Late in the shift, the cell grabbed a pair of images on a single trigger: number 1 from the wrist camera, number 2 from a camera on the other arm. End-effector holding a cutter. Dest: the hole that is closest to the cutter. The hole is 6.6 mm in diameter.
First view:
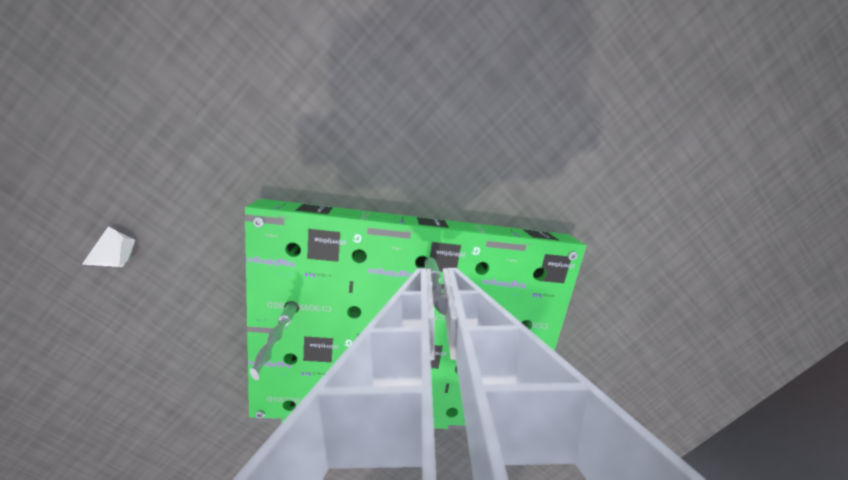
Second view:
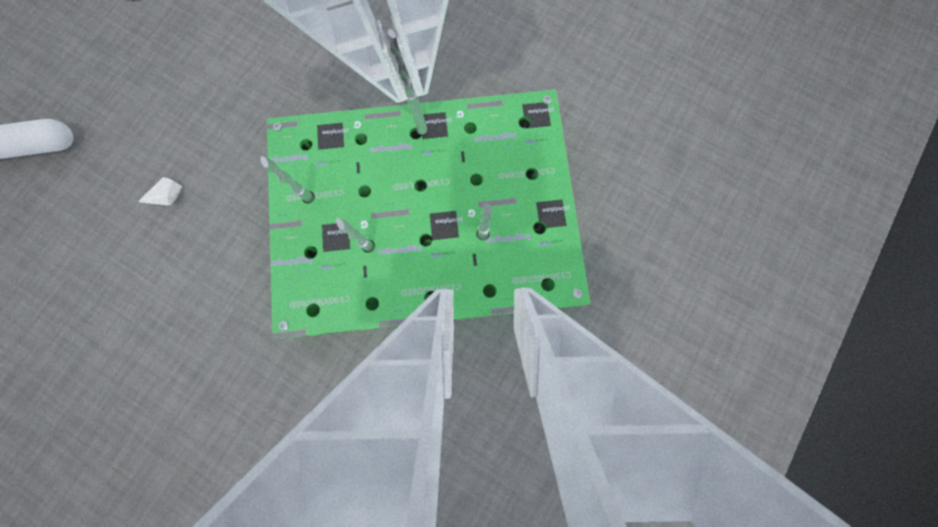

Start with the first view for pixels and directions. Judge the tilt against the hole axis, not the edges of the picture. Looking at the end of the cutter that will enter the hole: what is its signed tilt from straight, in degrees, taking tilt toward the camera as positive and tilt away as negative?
-11°
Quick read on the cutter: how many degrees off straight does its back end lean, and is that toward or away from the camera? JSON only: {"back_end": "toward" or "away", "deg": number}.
{"back_end": "toward", "deg": 11}
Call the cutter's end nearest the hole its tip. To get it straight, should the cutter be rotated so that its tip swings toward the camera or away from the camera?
Toward the camera
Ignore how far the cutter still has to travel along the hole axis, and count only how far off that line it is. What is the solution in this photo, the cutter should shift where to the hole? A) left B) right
A
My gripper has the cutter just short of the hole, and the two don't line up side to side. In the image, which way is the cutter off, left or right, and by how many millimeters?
Right, 3 mm
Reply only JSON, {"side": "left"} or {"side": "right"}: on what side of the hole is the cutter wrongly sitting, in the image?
{"side": "right"}
